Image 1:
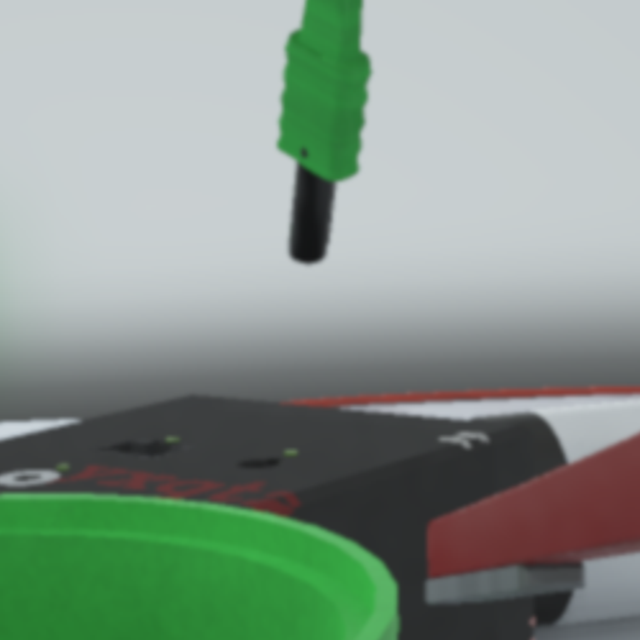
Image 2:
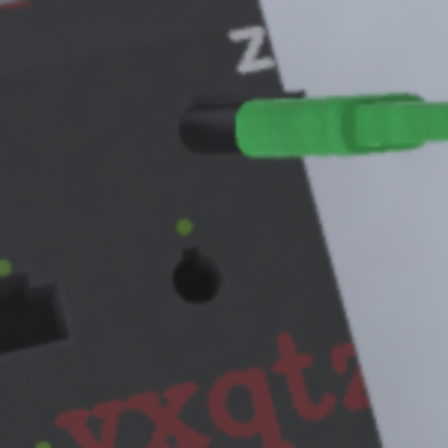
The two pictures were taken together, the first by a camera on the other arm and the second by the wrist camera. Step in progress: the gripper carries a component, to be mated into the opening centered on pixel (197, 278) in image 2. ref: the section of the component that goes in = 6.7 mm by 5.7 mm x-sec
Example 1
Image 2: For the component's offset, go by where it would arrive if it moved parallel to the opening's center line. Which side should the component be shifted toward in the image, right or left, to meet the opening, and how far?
Right, 3 mm
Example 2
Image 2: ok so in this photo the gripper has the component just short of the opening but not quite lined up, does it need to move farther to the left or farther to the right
farther to the right
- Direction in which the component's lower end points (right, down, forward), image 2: [-0.59, 0.05, 0.81]
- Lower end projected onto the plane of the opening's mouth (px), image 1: (314, 448)
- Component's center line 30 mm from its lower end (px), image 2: (371, 124)
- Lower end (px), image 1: (307, 253)
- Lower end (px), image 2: (198, 129)
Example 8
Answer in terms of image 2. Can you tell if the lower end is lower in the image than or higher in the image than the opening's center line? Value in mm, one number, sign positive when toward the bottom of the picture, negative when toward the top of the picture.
-12
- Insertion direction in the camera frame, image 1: [0.07, 0.95, 0.29]
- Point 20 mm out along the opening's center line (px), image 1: (252, 323)
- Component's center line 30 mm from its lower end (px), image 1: (327, 62)
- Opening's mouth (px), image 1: (259, 463)
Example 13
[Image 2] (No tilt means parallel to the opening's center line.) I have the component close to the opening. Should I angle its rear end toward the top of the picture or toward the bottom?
Top
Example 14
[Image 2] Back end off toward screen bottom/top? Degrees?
Toward screen bottom, 12°
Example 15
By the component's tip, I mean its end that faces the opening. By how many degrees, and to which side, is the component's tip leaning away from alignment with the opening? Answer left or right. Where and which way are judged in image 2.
29 degrees, left
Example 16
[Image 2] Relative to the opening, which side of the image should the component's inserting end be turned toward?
Right
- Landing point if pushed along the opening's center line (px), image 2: (173, 187)
